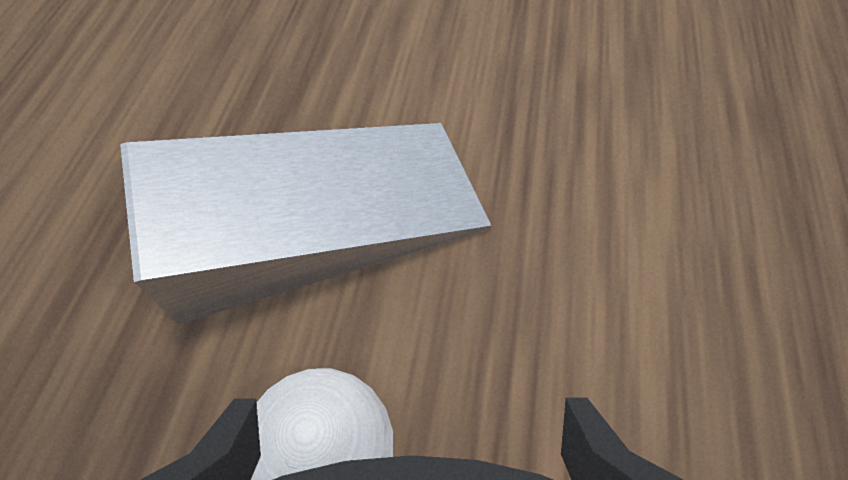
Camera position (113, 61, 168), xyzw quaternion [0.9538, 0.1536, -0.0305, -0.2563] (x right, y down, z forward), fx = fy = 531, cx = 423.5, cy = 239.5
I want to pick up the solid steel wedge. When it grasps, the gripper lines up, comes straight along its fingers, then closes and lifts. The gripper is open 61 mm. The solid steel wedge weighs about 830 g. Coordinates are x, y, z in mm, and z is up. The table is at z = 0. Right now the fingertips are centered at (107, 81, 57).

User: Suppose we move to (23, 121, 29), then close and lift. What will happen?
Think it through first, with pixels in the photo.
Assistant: Open fingertips: (91, 223) and (293, 224)
Their height above the table: 29 mm
Way in: clear.
The fingers overlap it by 11 mm from their tips.
They meet a corner or a slope.
That's too steep for friction to hold.
Answer: It slips out of the fingers as they lift.

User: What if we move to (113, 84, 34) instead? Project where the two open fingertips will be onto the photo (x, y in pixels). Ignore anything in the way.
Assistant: (314, 441) and (568, 439)

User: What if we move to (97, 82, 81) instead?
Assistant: (166, 373) and (539, 373)

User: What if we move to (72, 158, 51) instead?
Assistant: (275, 125) and (487, 127)

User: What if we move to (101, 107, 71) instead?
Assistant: (272, 276) and (573, 277)

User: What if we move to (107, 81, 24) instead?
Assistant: (291, 452) and (531, 451)

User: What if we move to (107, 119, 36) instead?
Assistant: (343, 301) and (569, 301)

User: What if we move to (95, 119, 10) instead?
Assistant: (318, 325) and (512, 325)
